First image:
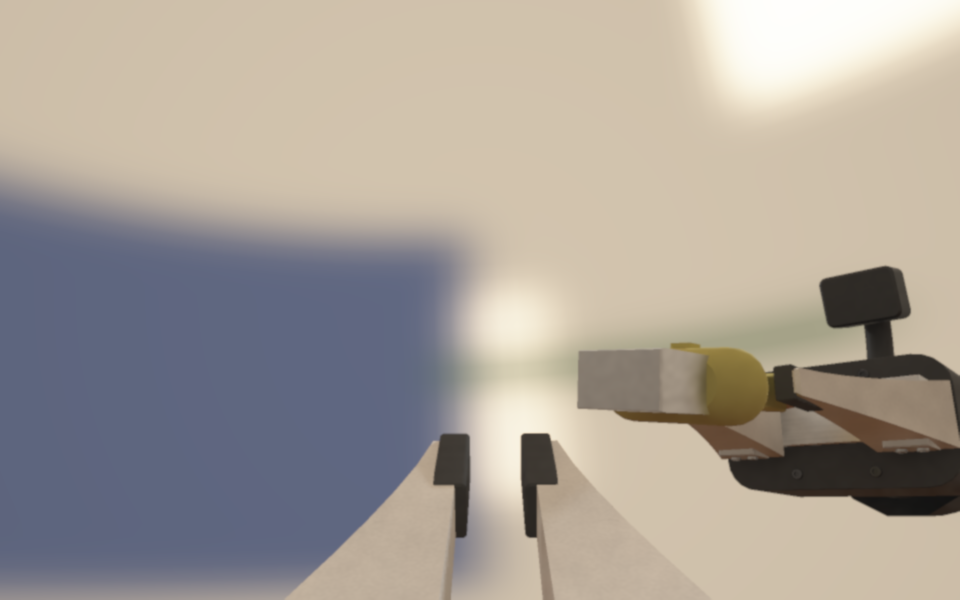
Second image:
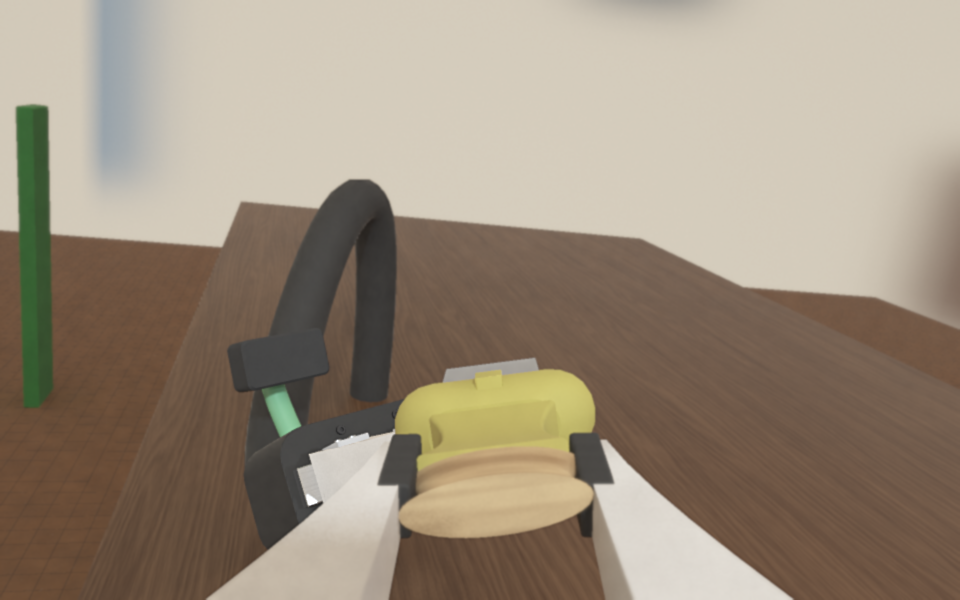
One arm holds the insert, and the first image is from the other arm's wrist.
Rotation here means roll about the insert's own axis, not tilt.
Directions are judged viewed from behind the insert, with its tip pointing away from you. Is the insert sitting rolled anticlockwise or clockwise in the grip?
Anticlockwise
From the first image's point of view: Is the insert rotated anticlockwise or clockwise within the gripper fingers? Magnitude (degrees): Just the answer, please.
7° clockwise
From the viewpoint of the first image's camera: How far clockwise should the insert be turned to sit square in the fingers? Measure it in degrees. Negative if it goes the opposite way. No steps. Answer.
-7
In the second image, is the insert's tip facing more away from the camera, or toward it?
Away
